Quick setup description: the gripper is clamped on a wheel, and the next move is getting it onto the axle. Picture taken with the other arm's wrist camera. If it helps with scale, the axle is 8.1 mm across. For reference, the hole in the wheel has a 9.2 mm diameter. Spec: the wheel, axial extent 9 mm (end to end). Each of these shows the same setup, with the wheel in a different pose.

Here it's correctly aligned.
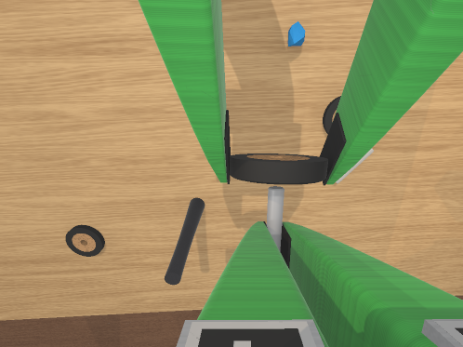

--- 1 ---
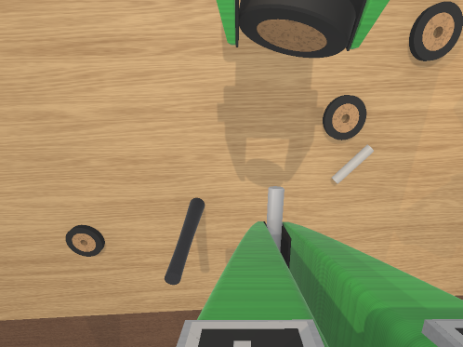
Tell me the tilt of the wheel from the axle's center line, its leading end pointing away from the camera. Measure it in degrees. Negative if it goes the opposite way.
-2
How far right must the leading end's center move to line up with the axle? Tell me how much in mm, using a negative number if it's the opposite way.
-2.6
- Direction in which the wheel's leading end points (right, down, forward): [-0.21, 0.92, 0.32]

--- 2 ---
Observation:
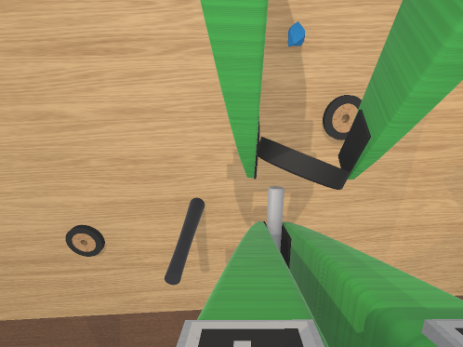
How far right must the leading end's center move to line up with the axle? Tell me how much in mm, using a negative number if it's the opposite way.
-10.1
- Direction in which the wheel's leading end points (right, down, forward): [-0.36, 0.88, 0.33]

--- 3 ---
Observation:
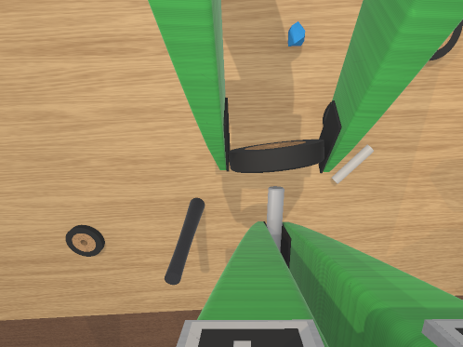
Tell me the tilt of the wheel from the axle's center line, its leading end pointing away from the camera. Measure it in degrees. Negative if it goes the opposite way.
+2
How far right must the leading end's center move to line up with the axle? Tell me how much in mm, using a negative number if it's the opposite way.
+0.7
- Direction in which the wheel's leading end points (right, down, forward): [0.12, 0.93, 0.35]

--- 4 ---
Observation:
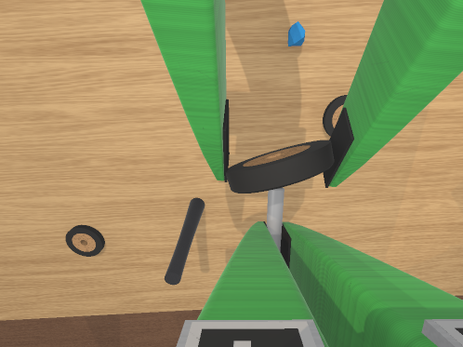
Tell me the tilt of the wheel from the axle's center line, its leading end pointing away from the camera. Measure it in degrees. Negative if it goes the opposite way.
+3
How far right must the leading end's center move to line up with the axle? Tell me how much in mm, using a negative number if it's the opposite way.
-1.7
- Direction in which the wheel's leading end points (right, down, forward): [0.28, 0.90, 0.33]

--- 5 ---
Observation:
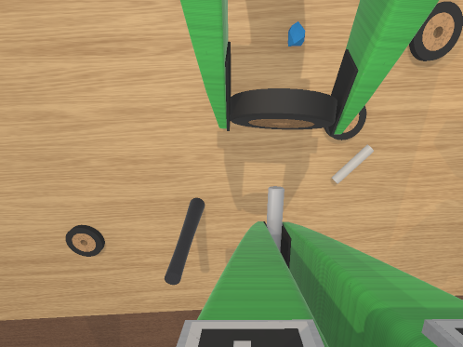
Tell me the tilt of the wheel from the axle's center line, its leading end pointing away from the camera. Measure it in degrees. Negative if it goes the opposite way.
-5
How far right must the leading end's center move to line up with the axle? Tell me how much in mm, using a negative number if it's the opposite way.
-0.4
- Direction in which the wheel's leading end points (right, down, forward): [-0.04, 0.97, 0.25]

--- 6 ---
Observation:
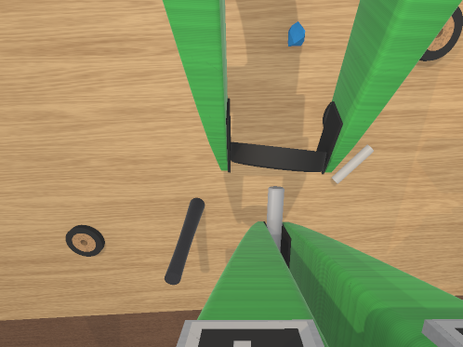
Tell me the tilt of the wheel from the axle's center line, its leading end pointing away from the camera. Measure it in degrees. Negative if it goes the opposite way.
-3
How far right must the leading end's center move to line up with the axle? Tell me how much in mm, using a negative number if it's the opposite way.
+0.9
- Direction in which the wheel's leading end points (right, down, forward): [-0.11, 0.95, 0.30]

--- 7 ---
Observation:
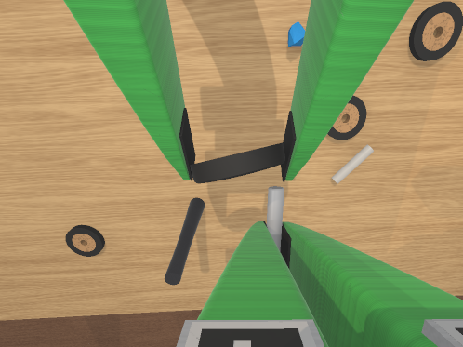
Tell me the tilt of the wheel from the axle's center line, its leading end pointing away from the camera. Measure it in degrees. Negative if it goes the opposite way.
-3
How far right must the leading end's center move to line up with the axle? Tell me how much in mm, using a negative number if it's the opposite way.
+18.4
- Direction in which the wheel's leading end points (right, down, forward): [0.22, 0.93, 0.28]
